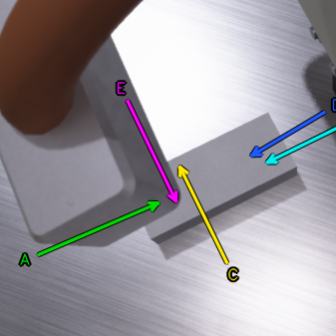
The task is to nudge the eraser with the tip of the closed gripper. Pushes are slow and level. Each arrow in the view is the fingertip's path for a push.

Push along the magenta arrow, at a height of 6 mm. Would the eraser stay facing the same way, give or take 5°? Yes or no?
No
